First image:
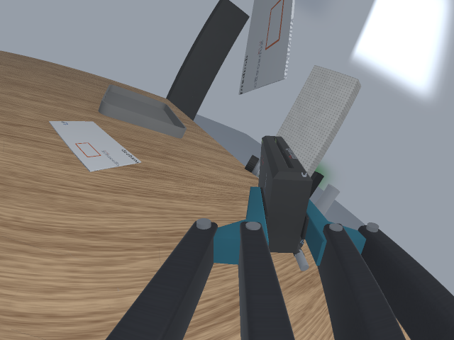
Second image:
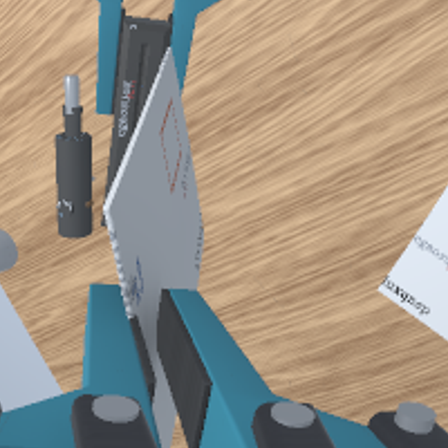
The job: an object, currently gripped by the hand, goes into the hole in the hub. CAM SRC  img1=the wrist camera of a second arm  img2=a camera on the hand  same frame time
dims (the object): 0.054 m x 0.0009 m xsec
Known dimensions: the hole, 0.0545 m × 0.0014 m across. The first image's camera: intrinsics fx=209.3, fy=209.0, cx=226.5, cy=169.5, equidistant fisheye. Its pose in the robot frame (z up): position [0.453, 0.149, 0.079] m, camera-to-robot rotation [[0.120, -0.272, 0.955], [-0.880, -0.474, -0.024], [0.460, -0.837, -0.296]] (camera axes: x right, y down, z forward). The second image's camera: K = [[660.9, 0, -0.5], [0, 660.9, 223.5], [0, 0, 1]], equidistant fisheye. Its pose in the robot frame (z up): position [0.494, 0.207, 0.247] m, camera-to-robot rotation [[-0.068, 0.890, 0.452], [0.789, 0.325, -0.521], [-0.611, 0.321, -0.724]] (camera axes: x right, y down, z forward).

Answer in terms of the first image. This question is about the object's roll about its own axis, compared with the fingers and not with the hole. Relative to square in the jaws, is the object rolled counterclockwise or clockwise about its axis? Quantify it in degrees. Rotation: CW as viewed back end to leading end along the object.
18° counterclockwise
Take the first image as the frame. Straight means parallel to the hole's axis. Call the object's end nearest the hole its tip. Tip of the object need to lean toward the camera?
No
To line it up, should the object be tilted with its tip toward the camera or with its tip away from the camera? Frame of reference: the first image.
Tilt it 11° with its tip away from the camera.
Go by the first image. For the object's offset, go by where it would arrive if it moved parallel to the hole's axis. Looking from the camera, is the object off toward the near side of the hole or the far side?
Near side
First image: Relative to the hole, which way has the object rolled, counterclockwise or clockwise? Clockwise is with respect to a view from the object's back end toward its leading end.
Counterclockwise
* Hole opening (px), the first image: (280,148)
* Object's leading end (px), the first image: (256,88)
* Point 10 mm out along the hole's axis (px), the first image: (282,128)
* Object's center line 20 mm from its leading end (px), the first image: (262,48)
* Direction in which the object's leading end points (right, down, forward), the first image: [-0.16, 0.97, 0.20]
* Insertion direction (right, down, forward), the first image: [-0.02, 0.93, 0.36]
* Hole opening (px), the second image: (135,134)
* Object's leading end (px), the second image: (188,146)
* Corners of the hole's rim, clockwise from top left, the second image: (142,48), (147,48), (126,215), (122,214)
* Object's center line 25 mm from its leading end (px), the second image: (180,188)
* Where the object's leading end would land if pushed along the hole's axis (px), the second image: (181,124)
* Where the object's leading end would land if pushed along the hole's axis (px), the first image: (253,149)
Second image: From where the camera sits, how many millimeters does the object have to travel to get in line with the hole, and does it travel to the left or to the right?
14 mm, to the left
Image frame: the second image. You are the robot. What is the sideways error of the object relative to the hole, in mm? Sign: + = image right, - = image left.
+14 mm
